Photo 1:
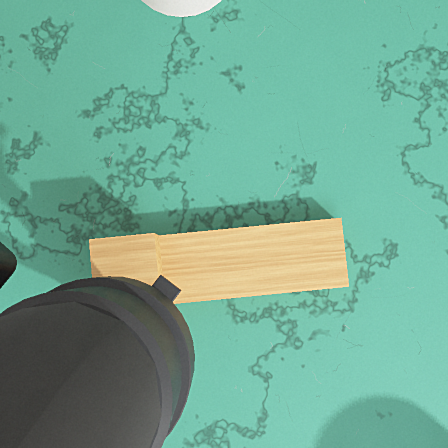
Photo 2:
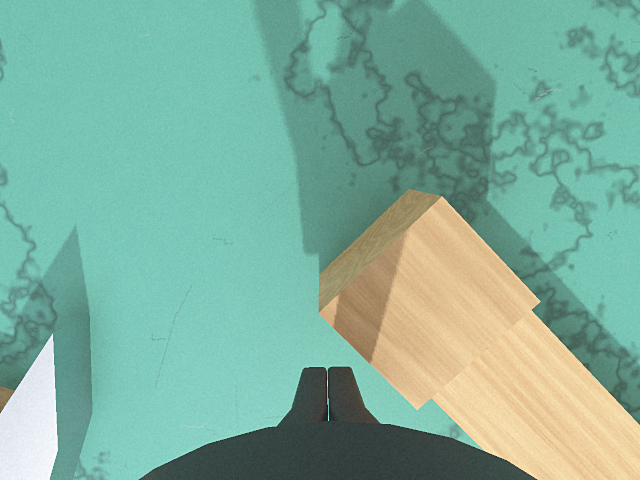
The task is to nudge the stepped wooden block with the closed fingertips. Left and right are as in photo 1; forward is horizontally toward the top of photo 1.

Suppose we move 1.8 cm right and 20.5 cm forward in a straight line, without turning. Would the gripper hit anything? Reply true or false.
true
